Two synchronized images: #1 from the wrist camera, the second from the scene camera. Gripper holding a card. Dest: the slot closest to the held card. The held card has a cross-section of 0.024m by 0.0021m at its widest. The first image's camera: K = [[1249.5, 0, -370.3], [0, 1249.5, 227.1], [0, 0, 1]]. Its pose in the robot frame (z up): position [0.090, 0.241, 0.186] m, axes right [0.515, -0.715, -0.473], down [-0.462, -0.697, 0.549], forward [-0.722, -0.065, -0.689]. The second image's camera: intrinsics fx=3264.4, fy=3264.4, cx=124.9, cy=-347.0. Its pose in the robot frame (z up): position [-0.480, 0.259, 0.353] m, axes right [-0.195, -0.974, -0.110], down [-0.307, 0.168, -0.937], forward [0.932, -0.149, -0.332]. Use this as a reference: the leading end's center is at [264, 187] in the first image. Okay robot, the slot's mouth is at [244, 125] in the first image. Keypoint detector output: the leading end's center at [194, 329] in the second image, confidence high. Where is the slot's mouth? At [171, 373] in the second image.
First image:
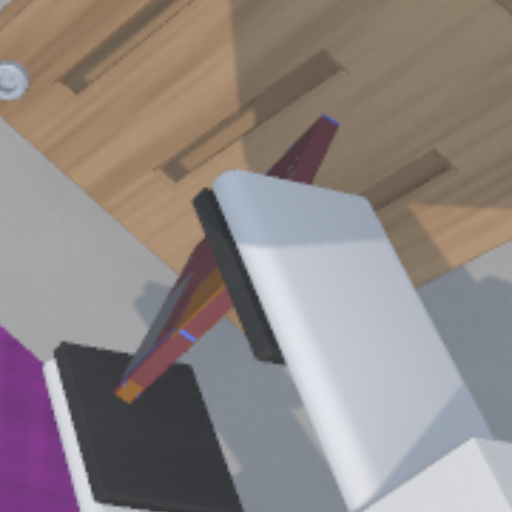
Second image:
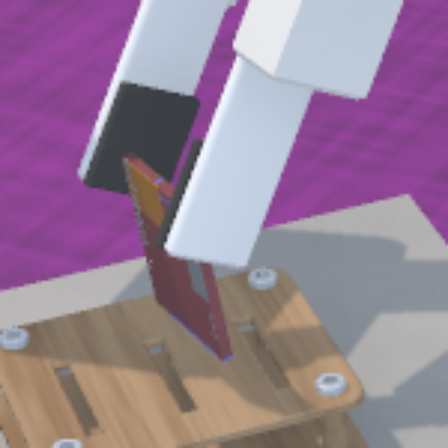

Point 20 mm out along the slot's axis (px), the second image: [159, 276]

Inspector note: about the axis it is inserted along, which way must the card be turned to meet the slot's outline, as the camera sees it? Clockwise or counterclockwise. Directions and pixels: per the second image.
clockwise

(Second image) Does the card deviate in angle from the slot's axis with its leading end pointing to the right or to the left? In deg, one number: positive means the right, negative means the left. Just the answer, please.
5

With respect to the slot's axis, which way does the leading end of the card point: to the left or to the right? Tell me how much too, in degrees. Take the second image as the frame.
Right, 5 deg
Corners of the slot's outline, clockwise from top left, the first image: [158, 171], [322, 56], [340, 72], [174, 186]

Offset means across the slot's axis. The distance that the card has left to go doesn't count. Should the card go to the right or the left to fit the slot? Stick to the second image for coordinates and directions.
It should go to the left.
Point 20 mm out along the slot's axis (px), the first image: [220, 212]
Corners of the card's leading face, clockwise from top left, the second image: [156, 302], [166, 297], [233, 357], [223, 363]
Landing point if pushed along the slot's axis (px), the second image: [199, 368]
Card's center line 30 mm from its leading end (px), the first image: [191, 327]

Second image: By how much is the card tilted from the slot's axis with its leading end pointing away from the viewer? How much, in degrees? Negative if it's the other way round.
5

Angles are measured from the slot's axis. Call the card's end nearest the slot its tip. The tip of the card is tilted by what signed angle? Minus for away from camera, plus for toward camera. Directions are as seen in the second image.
-5°
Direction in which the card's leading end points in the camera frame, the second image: [0.20, 0.89, 0.41]
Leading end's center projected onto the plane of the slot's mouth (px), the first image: [272, 153]

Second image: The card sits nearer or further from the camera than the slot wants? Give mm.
Further, 0.7 mm.
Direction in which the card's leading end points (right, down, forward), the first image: [0.58, -0.50, 0.64]
